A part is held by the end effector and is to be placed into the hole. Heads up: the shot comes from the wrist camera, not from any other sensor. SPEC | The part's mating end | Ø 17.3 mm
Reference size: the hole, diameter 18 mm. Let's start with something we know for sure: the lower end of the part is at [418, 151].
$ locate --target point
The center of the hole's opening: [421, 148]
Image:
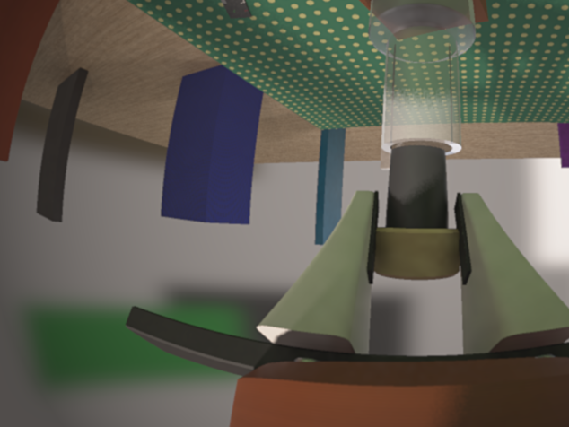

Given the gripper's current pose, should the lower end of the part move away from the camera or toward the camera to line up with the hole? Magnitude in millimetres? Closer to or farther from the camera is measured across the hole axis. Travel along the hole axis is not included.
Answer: away, 0.4 mm
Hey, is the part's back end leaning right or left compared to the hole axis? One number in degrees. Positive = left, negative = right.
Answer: 0
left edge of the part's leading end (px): [391, 151]
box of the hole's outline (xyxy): [390, 140, 452, 155]
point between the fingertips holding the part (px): [417, 199]
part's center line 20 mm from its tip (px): [417, 222]
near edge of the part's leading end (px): [418, 145]
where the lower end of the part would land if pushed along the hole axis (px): [418, 148]
